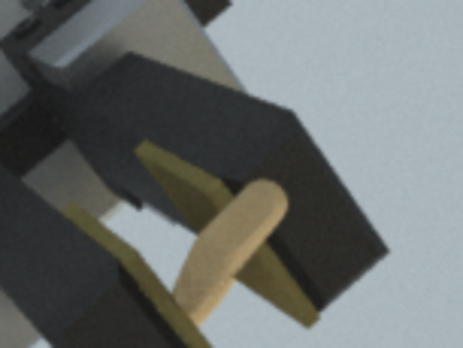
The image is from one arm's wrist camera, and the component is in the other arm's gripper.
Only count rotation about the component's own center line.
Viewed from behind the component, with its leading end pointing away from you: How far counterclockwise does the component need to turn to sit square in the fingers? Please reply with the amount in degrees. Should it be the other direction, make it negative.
5.3
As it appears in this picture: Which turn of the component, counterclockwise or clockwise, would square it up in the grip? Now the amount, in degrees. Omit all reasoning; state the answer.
5.3 degrees clockwise
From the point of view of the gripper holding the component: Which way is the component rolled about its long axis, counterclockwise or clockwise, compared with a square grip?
clockwise
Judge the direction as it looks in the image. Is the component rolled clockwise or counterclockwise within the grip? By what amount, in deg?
5.3 degrees counterclockwise
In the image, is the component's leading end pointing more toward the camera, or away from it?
toward
